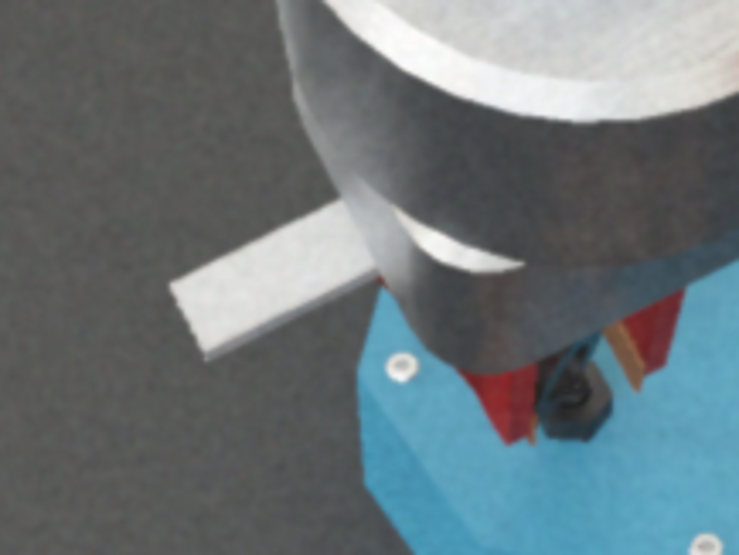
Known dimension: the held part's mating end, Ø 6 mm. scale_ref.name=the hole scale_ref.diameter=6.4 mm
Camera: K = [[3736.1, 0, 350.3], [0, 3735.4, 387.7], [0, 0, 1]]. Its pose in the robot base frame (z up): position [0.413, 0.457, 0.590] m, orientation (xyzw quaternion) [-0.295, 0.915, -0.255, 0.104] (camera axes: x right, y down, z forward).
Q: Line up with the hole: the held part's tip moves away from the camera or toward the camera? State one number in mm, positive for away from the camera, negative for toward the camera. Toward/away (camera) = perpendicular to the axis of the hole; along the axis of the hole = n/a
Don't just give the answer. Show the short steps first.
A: Leading end at [571, 387], hole at [571, 390]
Gap along the axis ≈ 1.4 mm
Pushed straight in, it lands at [571, 391]
Its miss has a component of 0.7 px toward the camera
Scale that way ≈ 5.05 px/mm
Offset = 0.7 / 5.05 = 0.1 mm
=> 0.1
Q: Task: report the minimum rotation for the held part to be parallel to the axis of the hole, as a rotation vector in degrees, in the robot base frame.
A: [21, 6, 0]
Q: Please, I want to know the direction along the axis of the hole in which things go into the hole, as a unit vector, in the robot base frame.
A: [0.00, 0.00, -1.00]
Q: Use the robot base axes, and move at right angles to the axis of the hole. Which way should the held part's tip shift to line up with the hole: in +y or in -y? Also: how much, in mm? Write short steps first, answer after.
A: Move right ≈ 0.0 mm, along [-0.83, -0.55, 0.00]
Move away from the camera ≈ 0.1 mm, along [0.55, -0.83, 0.00]
y: 0.0 × -0.55 + 0.1 × -0.83 = -0.1 mm
=> 0.1 mm -y
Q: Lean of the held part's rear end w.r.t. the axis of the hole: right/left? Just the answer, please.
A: Left
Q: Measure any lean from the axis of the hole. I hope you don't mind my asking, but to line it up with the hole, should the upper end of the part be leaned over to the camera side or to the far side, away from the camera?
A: Far side
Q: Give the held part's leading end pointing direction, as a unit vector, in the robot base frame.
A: [0.11, -0.36, -0.93]
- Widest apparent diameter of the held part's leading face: 34 px
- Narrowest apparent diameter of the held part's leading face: 33 px
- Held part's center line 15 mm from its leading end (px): [562, 369]
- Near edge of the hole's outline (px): [571, 406]
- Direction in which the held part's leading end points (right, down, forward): [0.16, 0.19, 0.97]
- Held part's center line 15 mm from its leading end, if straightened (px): [572, 339]
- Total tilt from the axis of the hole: 22°
